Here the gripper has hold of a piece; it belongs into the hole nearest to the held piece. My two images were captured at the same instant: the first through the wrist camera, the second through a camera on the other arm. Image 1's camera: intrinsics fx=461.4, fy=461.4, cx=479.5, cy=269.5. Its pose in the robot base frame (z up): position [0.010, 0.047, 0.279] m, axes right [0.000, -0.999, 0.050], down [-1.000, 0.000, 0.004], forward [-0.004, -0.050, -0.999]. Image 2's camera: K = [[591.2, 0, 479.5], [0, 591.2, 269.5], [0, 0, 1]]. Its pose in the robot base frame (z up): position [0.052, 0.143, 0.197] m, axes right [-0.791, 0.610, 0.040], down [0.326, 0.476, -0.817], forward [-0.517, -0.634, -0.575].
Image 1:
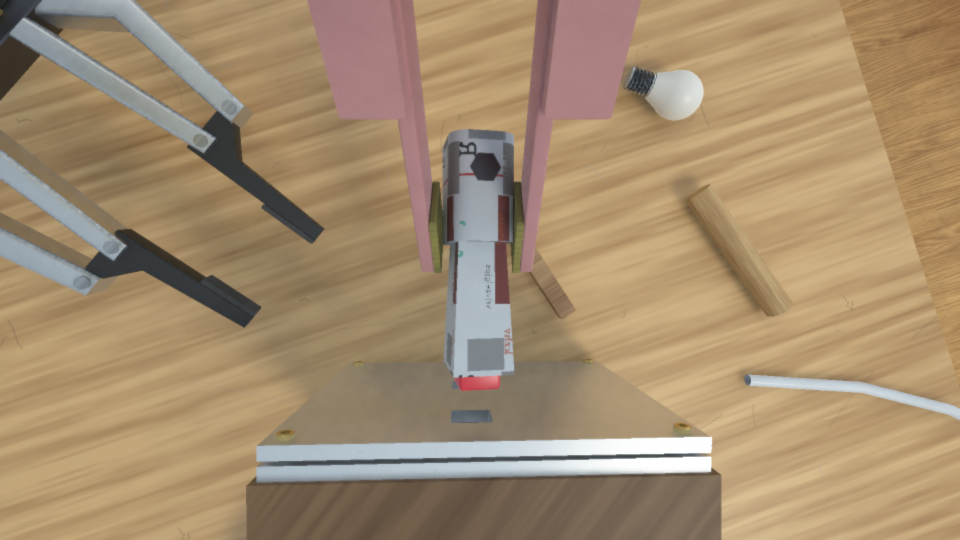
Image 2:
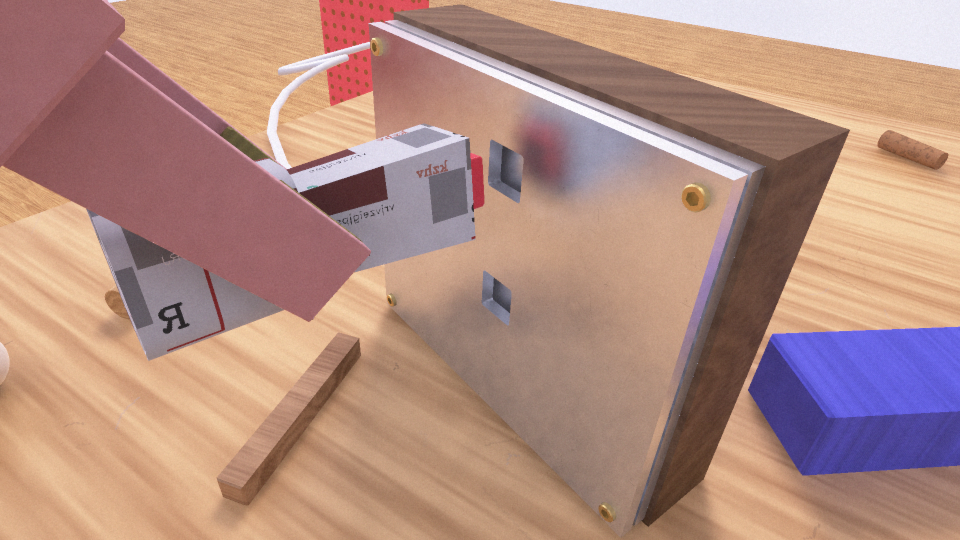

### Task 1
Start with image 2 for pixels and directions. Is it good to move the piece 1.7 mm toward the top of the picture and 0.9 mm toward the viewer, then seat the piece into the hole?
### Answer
No. That move goes the wrong way. Roll the piece 8° clockwise, as seen from its back end. Shift the piece 1.7 mm toward the bottom of the picture and 0.9 mm toward the viewer. Then slide it straight in.
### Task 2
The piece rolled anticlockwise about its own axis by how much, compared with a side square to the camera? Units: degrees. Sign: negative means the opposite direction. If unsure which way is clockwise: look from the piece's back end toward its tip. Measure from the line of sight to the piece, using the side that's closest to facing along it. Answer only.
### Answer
-23
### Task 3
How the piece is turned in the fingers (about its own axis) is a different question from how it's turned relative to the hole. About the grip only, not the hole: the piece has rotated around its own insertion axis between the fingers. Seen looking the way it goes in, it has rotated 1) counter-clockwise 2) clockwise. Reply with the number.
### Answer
1
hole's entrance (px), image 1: (471, 416)
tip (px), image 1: (476, 385)
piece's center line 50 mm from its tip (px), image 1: (476, 227)
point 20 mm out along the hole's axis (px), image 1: (471, 353)
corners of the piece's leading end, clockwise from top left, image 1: (455, 381), (490, 379), (499, 388), (460, 390)
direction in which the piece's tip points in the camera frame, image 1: [0.00, 1.00, 0.00]
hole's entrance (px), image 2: (504, 171)
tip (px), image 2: (468, 175)
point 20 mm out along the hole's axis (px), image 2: (438, 192)
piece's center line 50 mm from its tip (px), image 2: (265, 236)
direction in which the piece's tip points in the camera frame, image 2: [0.79, -0.33, 0.52]
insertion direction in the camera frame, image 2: [0.79, -0.33, 0.52]
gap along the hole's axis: 10.2 mm
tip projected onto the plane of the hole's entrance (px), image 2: (501, 165)
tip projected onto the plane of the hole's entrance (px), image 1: (476, 417)
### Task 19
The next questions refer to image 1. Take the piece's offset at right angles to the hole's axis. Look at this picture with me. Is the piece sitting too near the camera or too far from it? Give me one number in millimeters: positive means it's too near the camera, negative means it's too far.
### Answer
+0.9 mm
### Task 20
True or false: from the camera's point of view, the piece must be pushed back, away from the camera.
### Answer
True
